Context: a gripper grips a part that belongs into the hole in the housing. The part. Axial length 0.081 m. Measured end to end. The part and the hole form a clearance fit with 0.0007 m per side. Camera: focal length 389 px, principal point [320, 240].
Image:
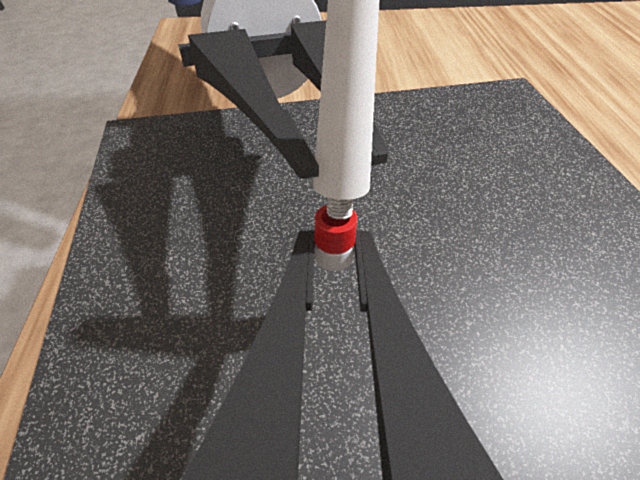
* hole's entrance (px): [335, 216]
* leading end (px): [339, 212]
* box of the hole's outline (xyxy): [321, 207, 350, 226]
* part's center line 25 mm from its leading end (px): [343, 151]
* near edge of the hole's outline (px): [335, 226]
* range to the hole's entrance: 15.2 cm
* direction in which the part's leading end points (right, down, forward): [-0.03, 0.82, 0.58]
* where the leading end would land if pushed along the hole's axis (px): [339, 214]
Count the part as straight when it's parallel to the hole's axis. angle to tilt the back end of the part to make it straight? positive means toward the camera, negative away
+10.9°
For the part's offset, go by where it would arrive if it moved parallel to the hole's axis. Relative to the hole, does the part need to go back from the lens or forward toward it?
Forward toward the lens, 1 mm.
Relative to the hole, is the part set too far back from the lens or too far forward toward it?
Too far back from the lens, 1 mm.
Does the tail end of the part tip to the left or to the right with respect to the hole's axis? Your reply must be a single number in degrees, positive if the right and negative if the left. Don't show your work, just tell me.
+0.7
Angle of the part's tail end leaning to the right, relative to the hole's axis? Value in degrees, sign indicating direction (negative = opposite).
+0.7
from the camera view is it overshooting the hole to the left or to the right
to the right
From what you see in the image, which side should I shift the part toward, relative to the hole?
The left
